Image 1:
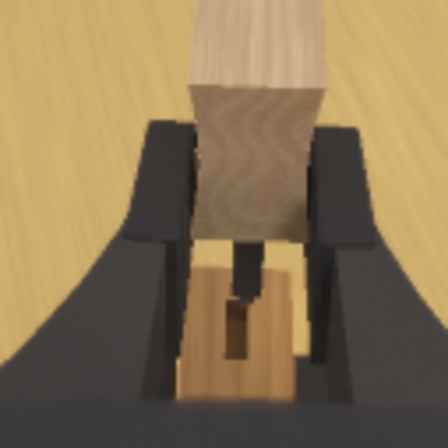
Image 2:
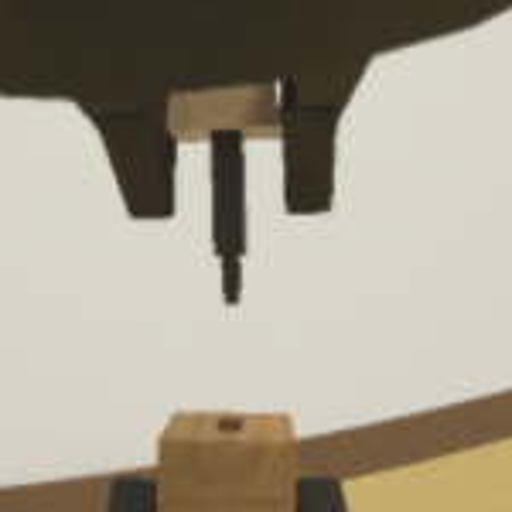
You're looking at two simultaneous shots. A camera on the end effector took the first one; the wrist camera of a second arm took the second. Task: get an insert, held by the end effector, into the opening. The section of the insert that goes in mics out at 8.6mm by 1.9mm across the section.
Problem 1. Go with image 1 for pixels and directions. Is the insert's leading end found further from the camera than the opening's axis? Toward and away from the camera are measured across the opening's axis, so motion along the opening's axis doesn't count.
No

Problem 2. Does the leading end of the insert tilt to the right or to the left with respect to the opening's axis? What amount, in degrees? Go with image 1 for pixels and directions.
Right, 2°

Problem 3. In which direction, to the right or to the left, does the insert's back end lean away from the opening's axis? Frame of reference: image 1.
Left
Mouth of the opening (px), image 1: (237, 329)
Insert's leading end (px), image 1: (246, 283)
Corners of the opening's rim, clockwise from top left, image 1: (225, 299), (249, 300), (248, 360), (224, 359)
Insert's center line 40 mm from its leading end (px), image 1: (256, 67)
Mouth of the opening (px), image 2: (229, 425)
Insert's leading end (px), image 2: (232, 304)
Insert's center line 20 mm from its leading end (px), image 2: (227, 131)
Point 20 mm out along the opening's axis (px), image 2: (230, 255)
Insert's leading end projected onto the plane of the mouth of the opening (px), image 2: (231, 427)
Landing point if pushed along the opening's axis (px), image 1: (239, 338)
